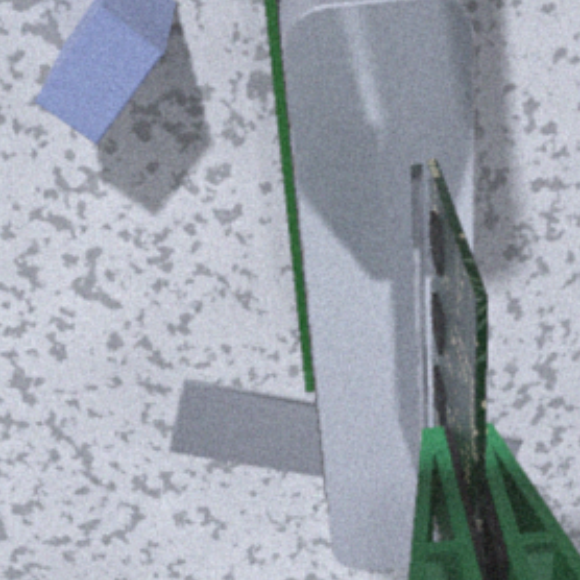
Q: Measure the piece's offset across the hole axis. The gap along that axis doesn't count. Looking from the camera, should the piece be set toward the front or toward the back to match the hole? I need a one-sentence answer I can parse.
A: It should be set toward the back.

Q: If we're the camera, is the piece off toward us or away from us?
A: toward us

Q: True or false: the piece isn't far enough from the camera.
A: True

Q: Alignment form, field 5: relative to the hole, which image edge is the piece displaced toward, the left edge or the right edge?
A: Right edge

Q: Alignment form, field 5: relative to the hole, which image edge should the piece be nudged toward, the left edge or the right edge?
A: Left edge
